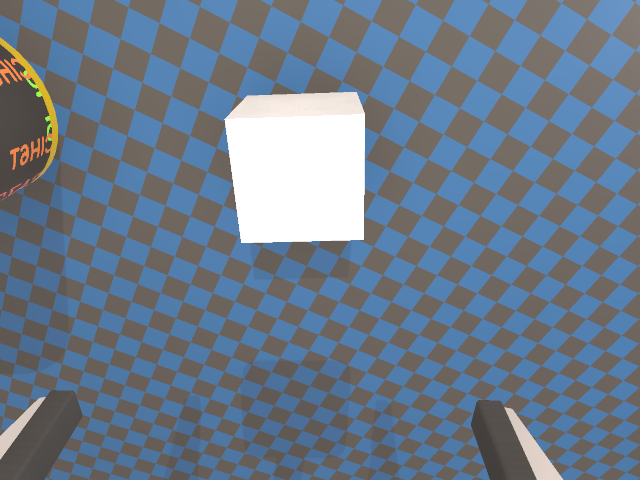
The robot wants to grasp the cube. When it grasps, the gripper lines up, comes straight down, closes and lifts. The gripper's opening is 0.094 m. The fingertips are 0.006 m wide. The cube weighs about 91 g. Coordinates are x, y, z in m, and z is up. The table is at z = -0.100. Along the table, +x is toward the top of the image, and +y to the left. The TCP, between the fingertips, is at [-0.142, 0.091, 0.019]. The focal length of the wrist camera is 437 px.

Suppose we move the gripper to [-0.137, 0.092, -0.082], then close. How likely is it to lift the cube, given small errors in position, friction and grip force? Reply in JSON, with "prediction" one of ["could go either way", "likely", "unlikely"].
{"prediction": "could go either way"}
